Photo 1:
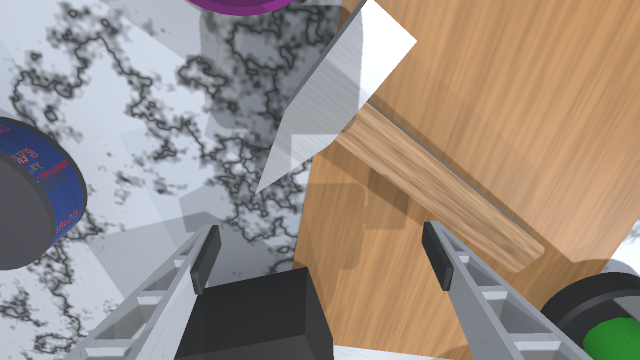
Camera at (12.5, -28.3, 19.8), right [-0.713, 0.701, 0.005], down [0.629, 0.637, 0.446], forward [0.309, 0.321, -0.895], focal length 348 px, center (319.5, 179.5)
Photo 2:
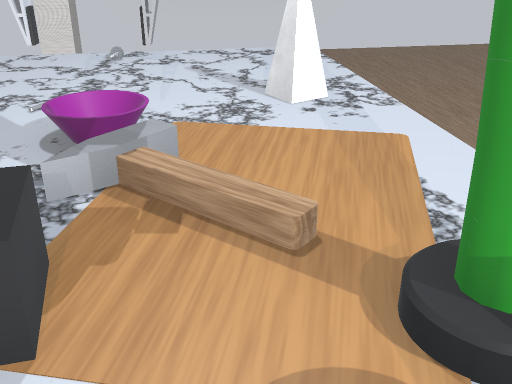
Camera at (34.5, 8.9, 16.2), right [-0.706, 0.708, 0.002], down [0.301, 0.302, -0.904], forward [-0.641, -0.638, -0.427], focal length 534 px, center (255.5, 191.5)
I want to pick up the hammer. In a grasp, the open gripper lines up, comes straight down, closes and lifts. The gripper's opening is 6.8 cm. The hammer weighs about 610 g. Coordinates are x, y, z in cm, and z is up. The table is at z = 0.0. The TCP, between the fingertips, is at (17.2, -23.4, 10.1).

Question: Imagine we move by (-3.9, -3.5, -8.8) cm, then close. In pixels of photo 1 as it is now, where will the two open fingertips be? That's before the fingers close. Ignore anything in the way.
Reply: (257, 44) and (394, 42)

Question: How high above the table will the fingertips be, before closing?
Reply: 1.3 cm

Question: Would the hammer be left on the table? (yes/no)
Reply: yes

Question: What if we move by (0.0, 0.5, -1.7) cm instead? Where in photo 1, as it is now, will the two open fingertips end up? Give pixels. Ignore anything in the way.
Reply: (241, 215) and (417, 213)

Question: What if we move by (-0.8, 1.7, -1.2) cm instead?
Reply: (278, 231) and (458, 228)
